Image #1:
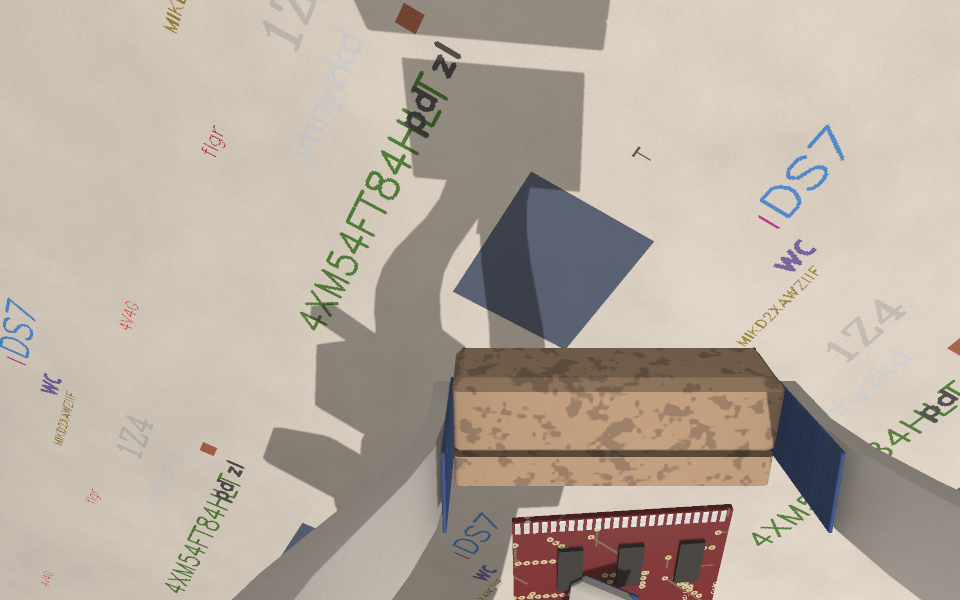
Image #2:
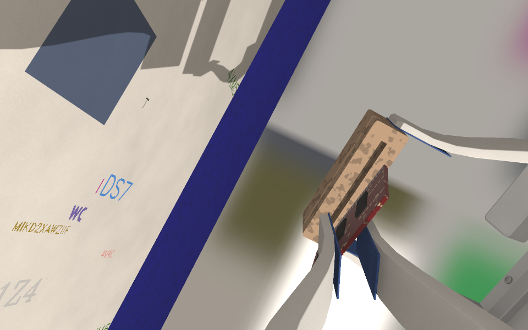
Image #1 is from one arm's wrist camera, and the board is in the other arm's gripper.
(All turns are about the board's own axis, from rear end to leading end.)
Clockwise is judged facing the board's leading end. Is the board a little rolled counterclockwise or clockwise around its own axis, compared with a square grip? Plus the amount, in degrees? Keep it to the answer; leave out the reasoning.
counterclockwise, 30.8°
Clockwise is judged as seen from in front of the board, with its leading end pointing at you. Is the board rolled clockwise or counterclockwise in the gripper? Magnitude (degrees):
counterclockwise, 30.8°
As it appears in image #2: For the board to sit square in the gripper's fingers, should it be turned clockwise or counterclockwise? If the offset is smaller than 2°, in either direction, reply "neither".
counterclockwise
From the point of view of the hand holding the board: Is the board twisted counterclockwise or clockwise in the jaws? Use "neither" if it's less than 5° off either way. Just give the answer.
clockwise
